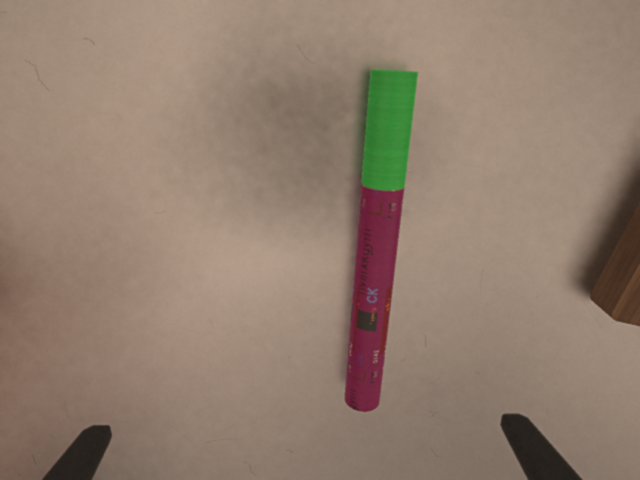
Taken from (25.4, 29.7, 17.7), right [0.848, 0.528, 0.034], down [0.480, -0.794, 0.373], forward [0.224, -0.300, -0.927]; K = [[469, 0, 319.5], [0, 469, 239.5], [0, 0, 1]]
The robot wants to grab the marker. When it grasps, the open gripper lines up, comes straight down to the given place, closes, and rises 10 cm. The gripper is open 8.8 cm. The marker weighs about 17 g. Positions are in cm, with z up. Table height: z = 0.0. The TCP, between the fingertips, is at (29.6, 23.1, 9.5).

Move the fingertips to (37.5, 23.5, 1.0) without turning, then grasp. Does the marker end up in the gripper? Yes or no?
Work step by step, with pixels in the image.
Open fingertips: (367, 347) and (570, 342)
Their height above the table: 1.0 cm
Way in: a finger hits the marker at (369, 358).
Answer: No
